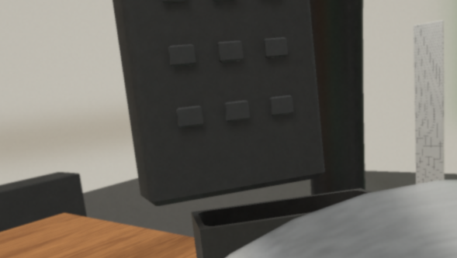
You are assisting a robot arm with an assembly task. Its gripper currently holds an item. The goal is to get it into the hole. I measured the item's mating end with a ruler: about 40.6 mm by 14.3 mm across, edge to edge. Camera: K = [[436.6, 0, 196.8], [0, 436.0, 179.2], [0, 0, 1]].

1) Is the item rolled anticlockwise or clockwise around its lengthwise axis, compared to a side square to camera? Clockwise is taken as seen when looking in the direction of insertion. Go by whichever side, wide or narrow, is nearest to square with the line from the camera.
anticlockwise
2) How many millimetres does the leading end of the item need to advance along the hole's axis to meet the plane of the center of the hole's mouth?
6.1 mm
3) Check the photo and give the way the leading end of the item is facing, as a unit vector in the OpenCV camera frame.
[0.13, 0.98, 0.13]
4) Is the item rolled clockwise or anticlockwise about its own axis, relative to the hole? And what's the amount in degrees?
10° anticlockwise
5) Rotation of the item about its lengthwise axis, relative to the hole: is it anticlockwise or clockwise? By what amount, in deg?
10° anticlockwise
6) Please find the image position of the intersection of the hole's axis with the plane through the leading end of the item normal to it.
x=286, y=180
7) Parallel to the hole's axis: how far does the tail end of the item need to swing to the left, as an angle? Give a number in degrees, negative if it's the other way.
-1
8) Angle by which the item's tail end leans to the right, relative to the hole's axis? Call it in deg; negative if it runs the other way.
-1
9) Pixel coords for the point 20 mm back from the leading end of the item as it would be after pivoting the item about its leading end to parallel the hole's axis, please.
x=223, y=99
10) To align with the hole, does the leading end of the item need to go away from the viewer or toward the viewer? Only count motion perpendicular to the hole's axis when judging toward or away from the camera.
away
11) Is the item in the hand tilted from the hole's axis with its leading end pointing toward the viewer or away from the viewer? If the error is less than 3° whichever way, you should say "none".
none
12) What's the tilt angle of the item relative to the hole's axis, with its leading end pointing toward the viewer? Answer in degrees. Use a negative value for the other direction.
1
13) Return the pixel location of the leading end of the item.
x=233, y=188
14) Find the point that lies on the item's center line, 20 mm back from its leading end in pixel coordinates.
x=222, y=99
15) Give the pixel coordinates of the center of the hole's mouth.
x=288, y=206
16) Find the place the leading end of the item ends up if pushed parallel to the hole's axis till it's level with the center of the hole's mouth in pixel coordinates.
x=236, y=214
